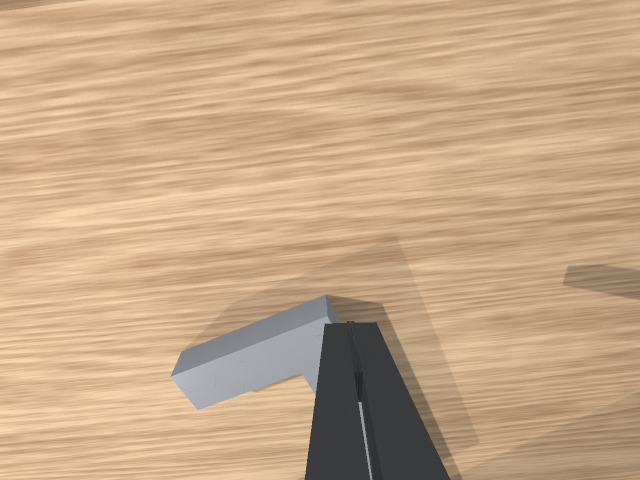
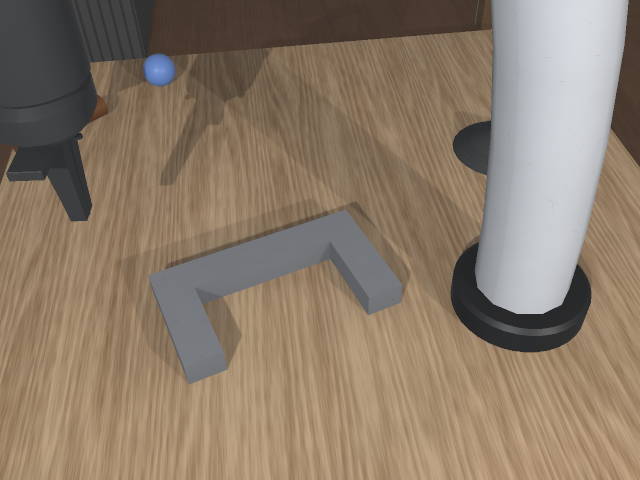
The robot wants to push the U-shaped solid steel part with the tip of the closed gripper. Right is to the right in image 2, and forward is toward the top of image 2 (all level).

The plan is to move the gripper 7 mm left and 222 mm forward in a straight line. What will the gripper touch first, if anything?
Nothing
